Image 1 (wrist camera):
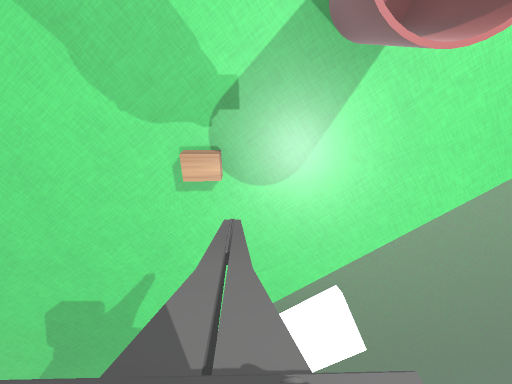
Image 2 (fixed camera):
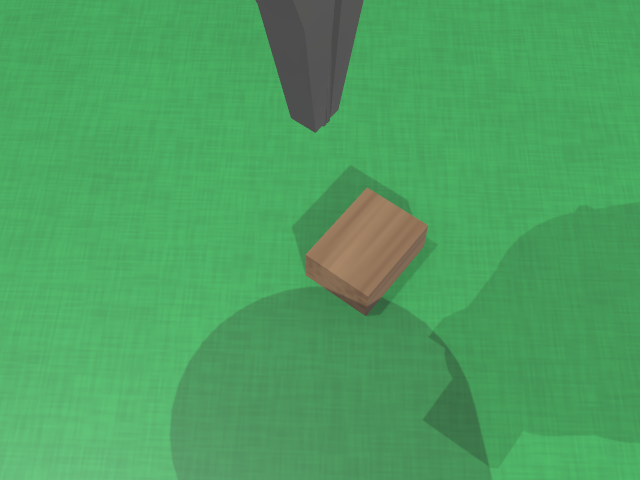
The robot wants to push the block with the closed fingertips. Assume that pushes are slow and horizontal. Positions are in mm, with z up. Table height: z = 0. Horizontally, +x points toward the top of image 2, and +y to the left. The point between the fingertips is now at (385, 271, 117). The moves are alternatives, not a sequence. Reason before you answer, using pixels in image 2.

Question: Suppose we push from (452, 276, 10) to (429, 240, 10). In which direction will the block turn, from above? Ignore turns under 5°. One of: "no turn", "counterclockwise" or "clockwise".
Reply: Center of mass: (366, 250)
Path: (299, 164) to (403, 217)
Looking along the push, its line passes 17 mm left of the center of mass.
Pushing on the left turns it clockwise.
Answer: clockwise

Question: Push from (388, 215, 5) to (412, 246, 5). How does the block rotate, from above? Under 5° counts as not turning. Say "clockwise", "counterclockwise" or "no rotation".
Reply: Center of mass: (366, 250)
Path: (484, 331) to (386, 268)
The line of the push goes through the center of mass.
That leaves almost no lever to turn it.
Answer: no rotation

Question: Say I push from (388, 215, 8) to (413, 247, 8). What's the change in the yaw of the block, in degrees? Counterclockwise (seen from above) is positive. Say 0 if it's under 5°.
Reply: Center of mass: (366, 250)
Path: (484, 325) to (385, 260)
The line of the push goes through the center of mass.
That leaves almost no lever to turn it.
Answer: 0

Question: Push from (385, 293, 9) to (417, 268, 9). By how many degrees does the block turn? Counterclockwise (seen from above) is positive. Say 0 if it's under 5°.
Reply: Center of mass: (366, 250)
Path: (246, 332) to (322, 248)
Looking along the push, its line passes 11 mm left of the center of mass.
Pushing on the left turns it clockwise.
Answer: -16

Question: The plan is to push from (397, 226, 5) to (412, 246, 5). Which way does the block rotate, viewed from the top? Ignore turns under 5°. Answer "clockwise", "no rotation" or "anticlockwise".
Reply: Center of mass: (366, 250)
Path: (449, 307) to (386, 266)
The line of the push goes through the center of mass.
That leaves almost no lever to turn it.
Answer: no rotation

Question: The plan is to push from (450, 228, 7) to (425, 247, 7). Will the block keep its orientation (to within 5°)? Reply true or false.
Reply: Center of mass: (366, 250)
Path: (433, 173) to (382, 231)
The line of the push goes through the center of mass.
That leaves almost no lever to turn it.
Answer: true

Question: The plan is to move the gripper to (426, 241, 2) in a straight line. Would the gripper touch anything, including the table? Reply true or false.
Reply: Path of the gripper's tip: (314, 117) to (397, 237)
Height above the table: 117 mm to 2 mm
After 113 mm, a finger hits the block at (386, 223).
Answer: true

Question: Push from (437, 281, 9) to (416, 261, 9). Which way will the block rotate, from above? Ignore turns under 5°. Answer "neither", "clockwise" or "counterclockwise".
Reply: Center of mass: (366, 250)
Path: (287, 199) to (342, 251)
Looking along the push, its line passes 7 mm right of the center of mass.
Pushing on the right turns it counterclockwise.
Answer: counterclockwise
